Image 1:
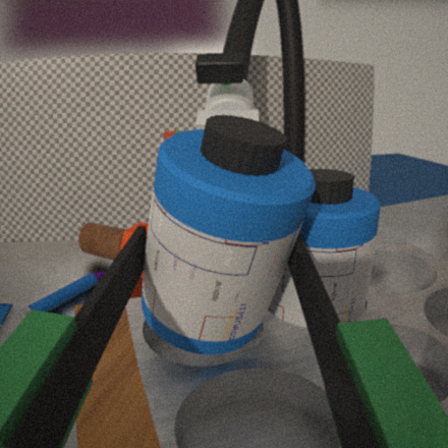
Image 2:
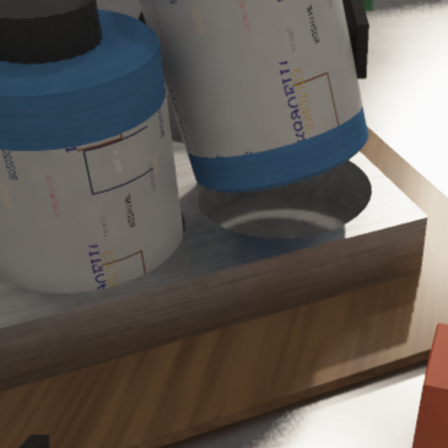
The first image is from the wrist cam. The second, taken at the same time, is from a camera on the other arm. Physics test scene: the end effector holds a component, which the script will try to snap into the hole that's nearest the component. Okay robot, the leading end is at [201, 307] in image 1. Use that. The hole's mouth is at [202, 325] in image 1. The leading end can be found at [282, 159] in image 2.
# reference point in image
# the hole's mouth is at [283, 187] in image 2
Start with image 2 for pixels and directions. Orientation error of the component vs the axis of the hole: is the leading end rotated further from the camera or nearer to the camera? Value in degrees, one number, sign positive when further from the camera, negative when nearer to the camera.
-12

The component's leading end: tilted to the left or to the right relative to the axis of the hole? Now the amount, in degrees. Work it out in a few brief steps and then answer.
Leading end at [282, 159]
50 mm back along its center line: [245, 15]
If it were straight, that would be at [279, 18]
The difference has a component of 34.2 px to the left
At about 3.11 px/mm, that's 34.2 / 3.11 = 11.0 mm
Its rear end leans asin(11.0 / 50) = 13° that way, so its leading end points to the right
=> right, 13°

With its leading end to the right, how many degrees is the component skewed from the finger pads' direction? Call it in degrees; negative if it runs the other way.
13
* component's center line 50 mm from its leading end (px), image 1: [220, 232]
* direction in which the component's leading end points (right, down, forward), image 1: [-0.22, 0.90, 0.39]
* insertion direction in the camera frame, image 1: [0.00, 0.98, 0.19]
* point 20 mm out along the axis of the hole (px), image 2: [282, 138]
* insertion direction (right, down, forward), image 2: [0.01, 0.78, 0.63]
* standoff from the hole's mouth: 11.7 mm
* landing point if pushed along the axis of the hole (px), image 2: [283, 188]
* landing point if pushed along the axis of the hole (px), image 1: [202, 324]
